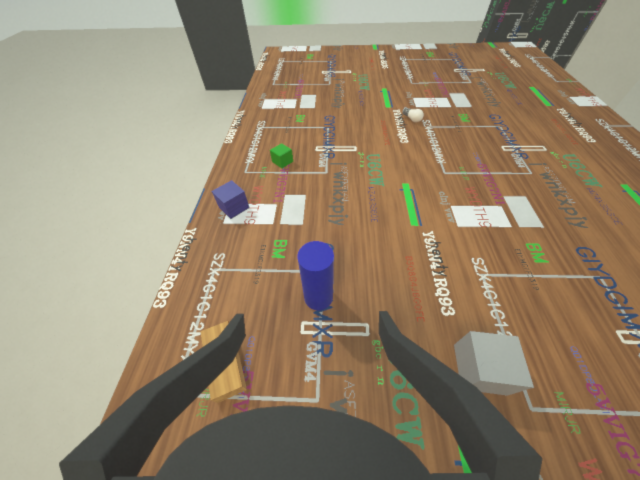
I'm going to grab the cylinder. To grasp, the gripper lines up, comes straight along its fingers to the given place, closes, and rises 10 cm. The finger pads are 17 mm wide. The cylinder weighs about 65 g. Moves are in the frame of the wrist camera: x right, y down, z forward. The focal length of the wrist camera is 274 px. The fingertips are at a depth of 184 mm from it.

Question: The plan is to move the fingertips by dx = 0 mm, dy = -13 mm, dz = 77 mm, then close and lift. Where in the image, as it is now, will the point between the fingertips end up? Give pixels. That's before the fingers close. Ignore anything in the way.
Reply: (313, 285)

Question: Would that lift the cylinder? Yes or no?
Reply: No
